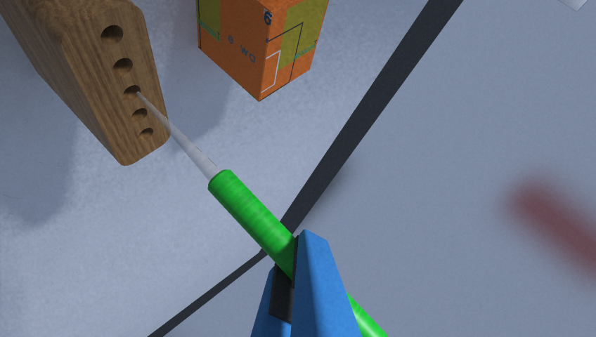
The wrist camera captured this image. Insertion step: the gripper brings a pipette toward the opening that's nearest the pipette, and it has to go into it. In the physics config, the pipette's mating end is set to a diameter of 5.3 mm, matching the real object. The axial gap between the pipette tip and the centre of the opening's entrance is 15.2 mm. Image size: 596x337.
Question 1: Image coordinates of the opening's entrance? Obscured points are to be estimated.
[122, 67]
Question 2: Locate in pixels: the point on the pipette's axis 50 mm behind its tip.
[237, 199]
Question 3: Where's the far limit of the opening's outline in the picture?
[128, 72]
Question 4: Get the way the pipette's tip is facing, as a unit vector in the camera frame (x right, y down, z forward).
[-0.70, -0.70, 0.15]
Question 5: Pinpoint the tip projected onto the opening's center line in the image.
[148, 92]
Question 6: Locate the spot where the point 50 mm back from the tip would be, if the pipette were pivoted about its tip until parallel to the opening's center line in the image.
[237, 193]
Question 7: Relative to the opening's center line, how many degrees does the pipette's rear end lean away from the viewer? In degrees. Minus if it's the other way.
6.3
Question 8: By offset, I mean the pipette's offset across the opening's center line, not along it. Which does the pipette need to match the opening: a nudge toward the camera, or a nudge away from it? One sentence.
It needs a nudge away from the camera.
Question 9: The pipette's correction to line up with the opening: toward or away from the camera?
Away
